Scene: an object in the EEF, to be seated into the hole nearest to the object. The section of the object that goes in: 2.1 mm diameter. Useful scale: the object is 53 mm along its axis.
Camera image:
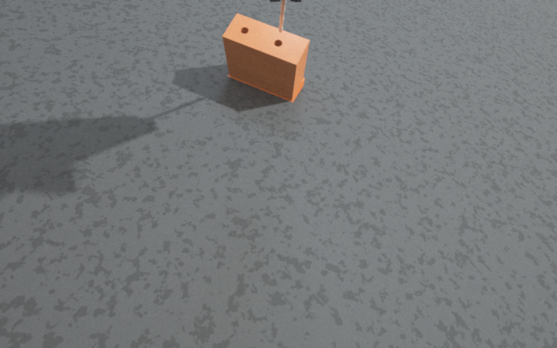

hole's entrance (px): [278, 43]
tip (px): [280, 32]
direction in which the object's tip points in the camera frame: [-0.02, 0.03, 1.00]
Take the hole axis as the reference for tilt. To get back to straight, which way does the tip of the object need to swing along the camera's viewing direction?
Toward the camera
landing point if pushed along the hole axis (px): [279, 43]
